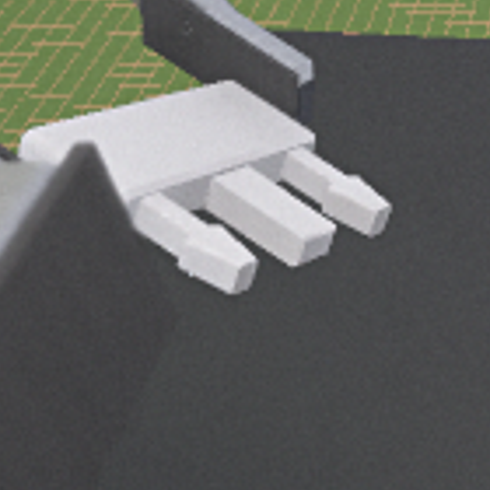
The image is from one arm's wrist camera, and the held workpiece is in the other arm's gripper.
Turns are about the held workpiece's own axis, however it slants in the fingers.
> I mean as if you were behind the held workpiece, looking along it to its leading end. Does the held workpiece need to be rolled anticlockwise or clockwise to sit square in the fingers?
Clockwise
